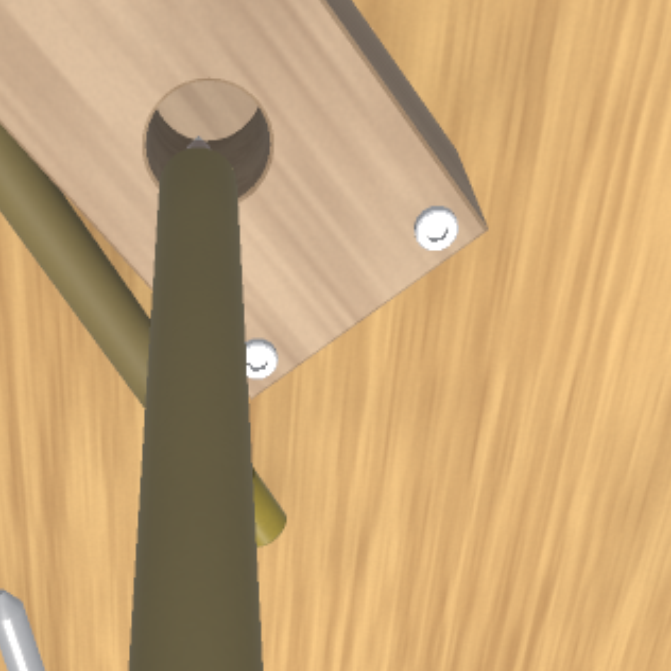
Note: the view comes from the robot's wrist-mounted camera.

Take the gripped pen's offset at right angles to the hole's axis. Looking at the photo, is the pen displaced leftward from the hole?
Yes
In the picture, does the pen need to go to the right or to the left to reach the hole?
It needs to go to the right.
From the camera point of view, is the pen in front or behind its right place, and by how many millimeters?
In front, 1 mm
